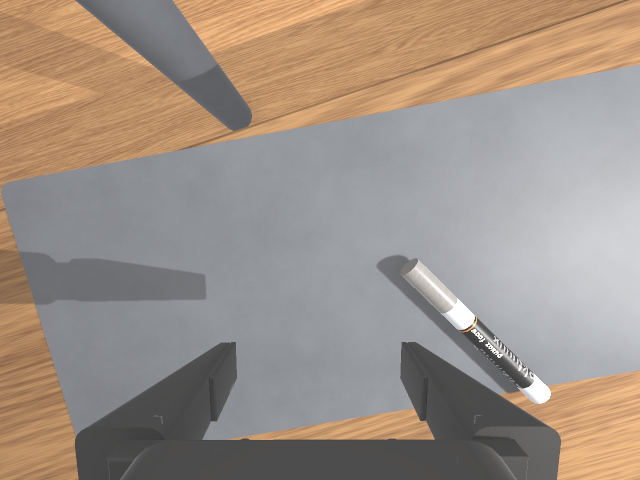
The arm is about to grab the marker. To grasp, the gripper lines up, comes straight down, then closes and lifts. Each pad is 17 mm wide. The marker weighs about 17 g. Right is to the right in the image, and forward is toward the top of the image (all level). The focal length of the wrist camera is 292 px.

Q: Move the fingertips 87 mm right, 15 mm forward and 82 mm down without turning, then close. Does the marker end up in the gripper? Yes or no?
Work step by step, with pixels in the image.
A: Open fingertips: (390, 279) and (491, 279)
Their height above the table: 7 mm
Way in: clear.
The fingers overlap it by 9 mm from their tips.
Width at the pads: 33 mm
Once gripped, the pads press on it head-on.
Weight: about 17 g
Center of mass: (475, 331), 56 mm horizontally from the middle of where it's gripped
The pads can hold that.
Answer: Yes

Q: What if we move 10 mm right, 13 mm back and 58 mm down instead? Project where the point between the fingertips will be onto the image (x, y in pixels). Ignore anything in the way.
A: (334, 330)

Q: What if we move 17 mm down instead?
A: (318, 341)
